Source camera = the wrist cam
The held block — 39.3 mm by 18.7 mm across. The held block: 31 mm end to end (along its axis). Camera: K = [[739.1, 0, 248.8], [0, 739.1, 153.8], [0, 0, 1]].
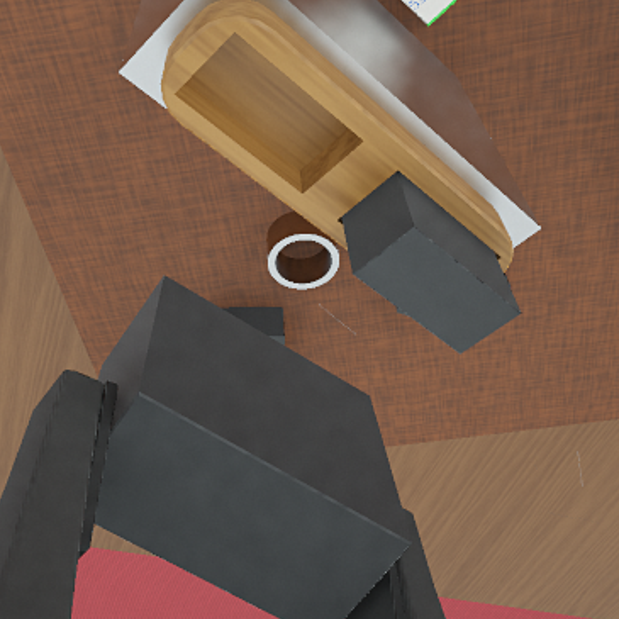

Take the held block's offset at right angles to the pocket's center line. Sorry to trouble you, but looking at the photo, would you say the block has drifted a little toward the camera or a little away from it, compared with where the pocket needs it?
away
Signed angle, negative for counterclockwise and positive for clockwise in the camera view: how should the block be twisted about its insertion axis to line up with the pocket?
9°
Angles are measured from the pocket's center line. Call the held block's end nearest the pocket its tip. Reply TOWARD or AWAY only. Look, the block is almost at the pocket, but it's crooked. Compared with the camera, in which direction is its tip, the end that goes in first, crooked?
AWAY
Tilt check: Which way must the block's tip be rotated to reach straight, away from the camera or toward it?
The tip must be rotated 16° toward the camera.
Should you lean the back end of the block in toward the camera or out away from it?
away
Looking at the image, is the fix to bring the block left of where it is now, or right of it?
The fix is to bring it right.
